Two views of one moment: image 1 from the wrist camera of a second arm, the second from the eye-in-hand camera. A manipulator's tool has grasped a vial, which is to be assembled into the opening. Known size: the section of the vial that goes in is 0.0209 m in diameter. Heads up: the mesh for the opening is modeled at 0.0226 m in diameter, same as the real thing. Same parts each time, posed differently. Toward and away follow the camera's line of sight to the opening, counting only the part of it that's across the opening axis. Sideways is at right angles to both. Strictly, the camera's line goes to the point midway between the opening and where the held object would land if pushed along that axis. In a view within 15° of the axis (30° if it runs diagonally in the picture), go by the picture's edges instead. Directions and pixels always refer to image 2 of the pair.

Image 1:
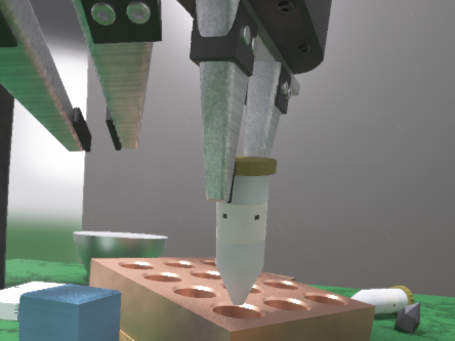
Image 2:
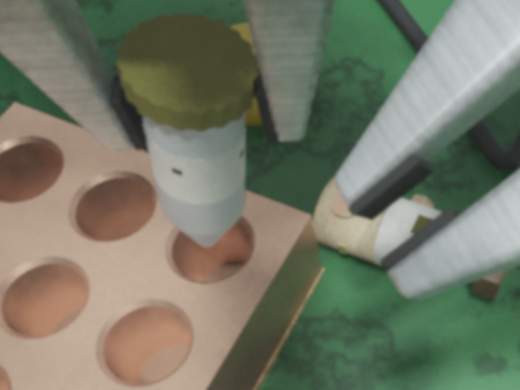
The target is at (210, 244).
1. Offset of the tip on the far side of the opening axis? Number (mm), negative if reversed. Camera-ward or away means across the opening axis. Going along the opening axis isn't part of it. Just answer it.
-0.1
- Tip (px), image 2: (206, 239)
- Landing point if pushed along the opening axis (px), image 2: (209, 245)

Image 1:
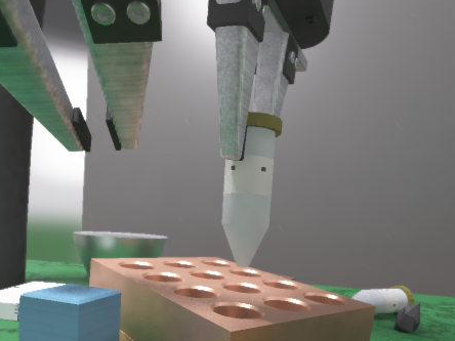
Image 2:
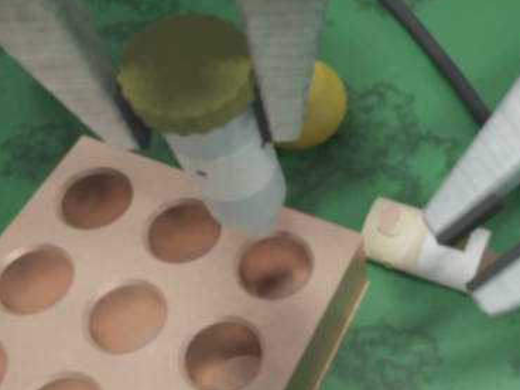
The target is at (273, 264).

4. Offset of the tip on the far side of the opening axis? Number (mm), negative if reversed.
-0.1

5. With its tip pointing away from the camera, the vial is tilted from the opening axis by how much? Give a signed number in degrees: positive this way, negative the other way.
3
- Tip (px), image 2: (262, 228)
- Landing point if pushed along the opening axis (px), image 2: (274, 264)

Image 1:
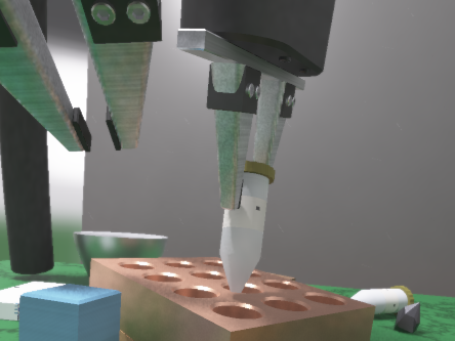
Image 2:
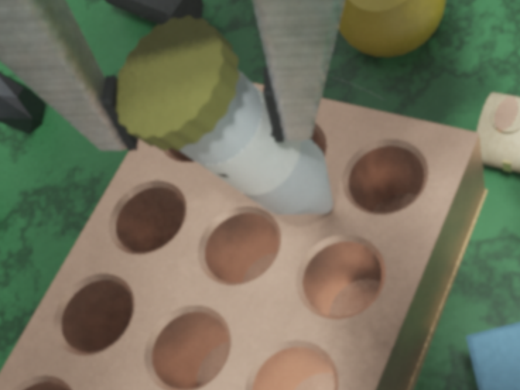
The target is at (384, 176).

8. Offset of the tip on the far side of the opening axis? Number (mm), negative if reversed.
-2.8

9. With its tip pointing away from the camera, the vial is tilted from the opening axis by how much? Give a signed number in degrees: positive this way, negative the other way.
1
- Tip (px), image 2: (324, 205)
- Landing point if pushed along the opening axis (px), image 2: (328, 210)

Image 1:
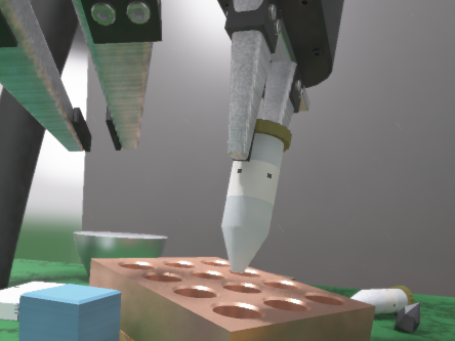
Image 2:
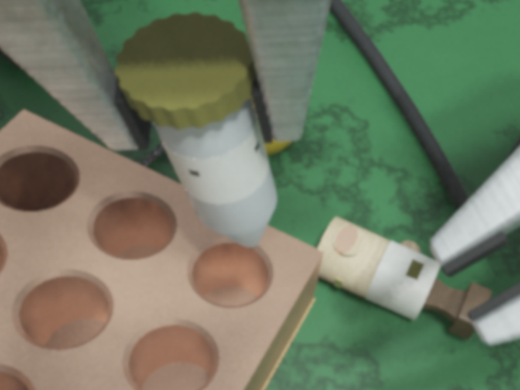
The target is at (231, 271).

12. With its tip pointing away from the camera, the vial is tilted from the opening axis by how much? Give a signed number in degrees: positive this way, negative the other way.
1
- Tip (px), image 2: (250, 239)
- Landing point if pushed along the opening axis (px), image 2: (249, 272)

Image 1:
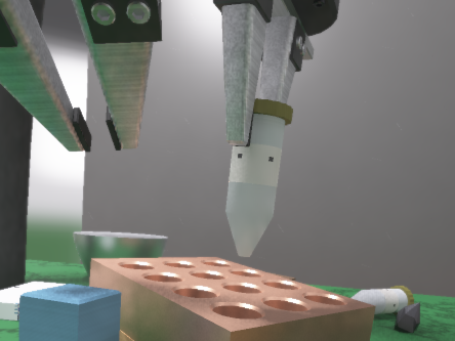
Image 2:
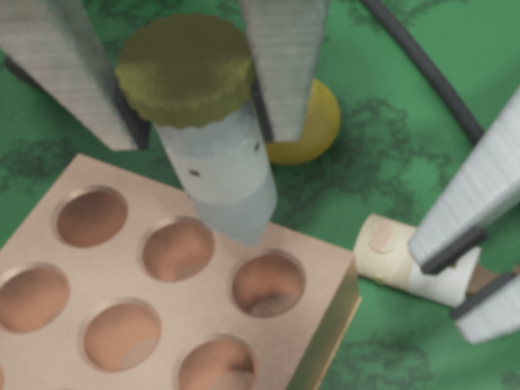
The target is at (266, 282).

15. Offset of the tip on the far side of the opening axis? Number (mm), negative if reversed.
0.0

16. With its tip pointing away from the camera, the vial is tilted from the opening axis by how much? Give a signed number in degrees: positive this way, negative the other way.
0
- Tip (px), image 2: (250, 239)
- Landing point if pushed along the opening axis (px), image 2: (266, 282)

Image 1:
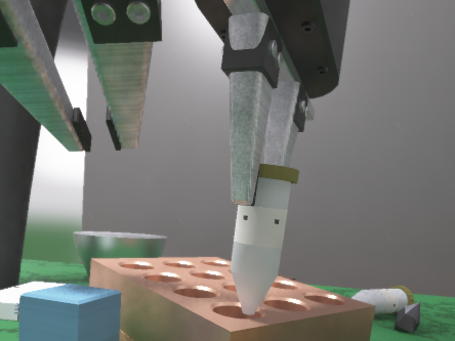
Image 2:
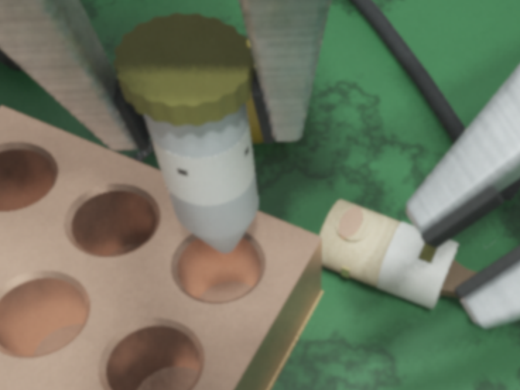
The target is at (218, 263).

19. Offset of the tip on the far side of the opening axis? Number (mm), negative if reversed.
5.4

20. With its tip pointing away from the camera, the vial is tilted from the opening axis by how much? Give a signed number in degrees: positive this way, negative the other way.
0
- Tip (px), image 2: (225, 245)
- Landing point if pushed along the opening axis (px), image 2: (225, 246)
